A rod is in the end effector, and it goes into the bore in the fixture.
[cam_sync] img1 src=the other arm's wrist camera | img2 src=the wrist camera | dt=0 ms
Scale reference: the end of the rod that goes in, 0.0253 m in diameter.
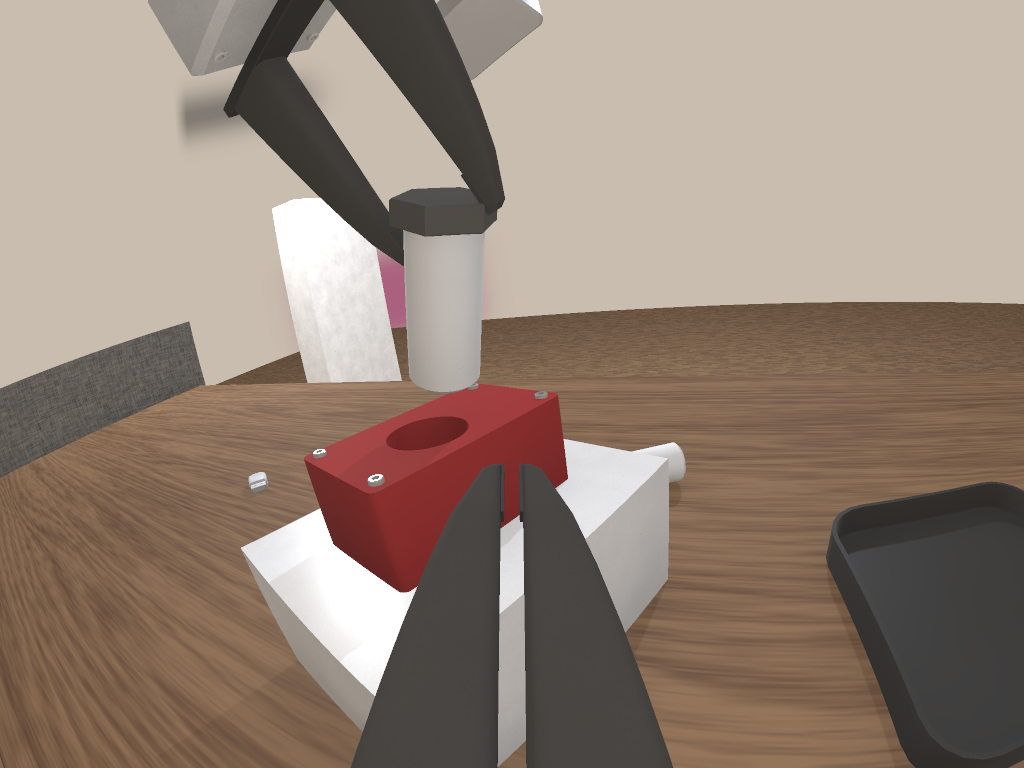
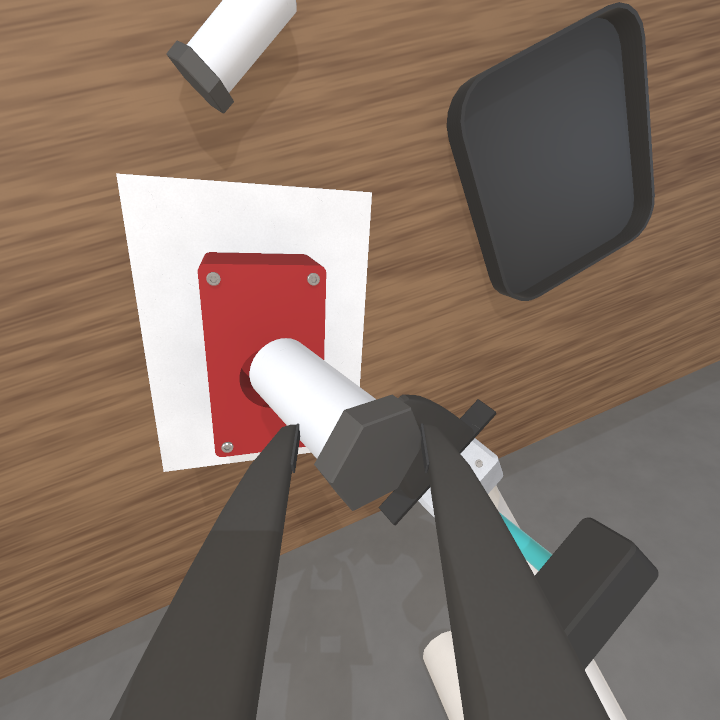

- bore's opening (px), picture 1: (427, 432)
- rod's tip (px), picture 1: (444, 376)
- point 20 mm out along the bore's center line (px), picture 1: (415, 378)
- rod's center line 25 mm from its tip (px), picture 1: (443, 312)
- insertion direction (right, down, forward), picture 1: [0.15, 0.95, 0.28]
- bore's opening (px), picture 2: (274, 377)
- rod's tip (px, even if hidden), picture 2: (278, 366)
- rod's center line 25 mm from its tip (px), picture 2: (310, 395)
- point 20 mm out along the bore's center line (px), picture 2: (279, 398)
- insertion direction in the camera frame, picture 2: [-0.30, -0.37, 0.88]
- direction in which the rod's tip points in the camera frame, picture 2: [-0.59, -0.39, 0.70]
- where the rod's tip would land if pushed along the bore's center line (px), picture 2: (274, 351)
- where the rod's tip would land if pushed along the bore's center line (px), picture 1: (453, 419)
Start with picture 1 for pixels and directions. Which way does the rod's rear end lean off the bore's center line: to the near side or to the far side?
near side
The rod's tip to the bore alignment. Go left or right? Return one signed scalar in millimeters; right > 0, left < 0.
-10.2
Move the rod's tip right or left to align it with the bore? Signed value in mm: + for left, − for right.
10.2
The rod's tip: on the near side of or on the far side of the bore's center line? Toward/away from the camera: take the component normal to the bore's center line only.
far side
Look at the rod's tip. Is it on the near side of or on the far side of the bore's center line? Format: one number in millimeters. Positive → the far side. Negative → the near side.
7.1
